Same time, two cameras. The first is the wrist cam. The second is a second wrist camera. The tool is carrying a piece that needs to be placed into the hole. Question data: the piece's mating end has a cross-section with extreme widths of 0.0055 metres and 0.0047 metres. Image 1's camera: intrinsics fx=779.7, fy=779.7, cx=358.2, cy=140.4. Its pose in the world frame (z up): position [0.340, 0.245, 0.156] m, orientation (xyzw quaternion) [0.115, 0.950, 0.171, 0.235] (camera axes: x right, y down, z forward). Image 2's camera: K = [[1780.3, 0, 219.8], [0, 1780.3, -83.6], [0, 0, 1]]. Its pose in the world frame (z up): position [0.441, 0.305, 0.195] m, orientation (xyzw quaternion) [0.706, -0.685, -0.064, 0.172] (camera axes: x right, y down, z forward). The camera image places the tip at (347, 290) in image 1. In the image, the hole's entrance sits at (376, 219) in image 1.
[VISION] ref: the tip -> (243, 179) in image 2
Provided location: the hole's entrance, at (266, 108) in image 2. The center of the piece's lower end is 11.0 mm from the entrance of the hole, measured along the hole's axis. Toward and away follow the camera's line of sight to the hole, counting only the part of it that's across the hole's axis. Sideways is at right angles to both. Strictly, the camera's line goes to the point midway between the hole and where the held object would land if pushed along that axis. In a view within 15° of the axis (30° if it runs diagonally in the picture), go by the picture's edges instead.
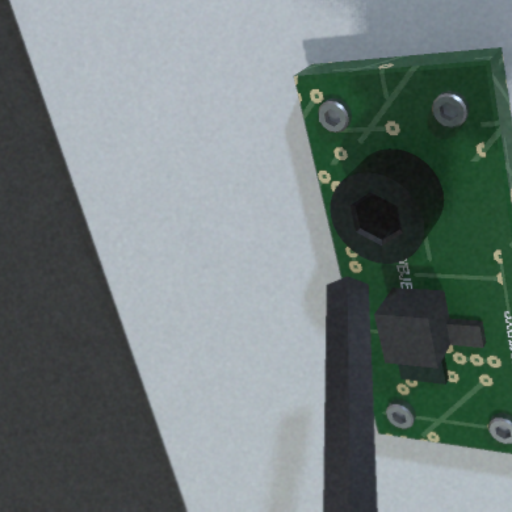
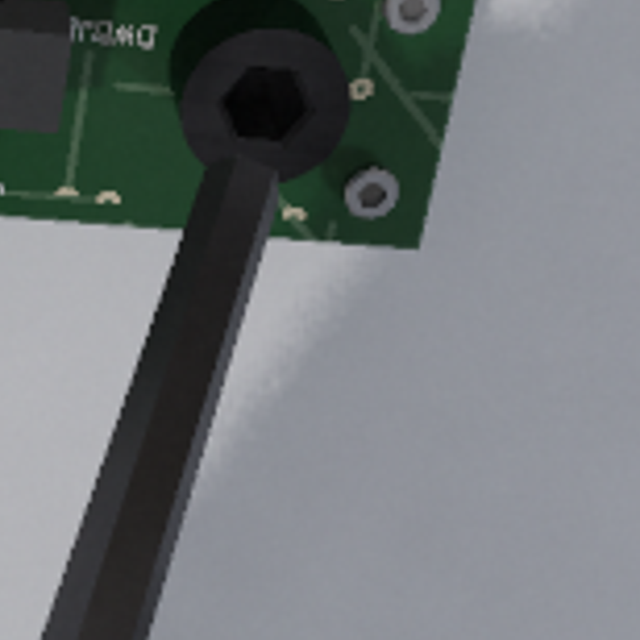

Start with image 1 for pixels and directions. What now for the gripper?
Tilt the piece's tail end 28° left, pivoting on its tip. Twist it 15° counterclockwise, as seen from its tail end. Shift the piece 2.7 mm left and 2.1 mm to the near side. Then slide it straight in.

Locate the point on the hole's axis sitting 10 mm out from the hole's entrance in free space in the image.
(341, 259)

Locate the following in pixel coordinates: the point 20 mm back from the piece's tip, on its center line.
(349, 453)

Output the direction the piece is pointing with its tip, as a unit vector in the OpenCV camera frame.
[-0.02, -0.61, 0.79]

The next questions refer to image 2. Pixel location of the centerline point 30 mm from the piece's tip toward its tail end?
(117, 569)

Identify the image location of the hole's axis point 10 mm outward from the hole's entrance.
(291, 171)

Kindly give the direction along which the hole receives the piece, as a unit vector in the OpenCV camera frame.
[-0.15, -0.33, 0.93]

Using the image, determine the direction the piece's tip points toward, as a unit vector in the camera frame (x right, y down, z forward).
[0.24, -0.59, 0.77]

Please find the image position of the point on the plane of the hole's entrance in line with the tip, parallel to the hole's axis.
(220, 109)

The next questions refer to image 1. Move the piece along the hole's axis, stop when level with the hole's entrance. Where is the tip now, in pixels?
(384, 243)

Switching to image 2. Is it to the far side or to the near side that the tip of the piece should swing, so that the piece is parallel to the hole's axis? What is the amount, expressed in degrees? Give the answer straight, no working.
Far side, 11°

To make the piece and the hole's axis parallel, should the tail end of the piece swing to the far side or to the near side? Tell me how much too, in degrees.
Near side, 11°
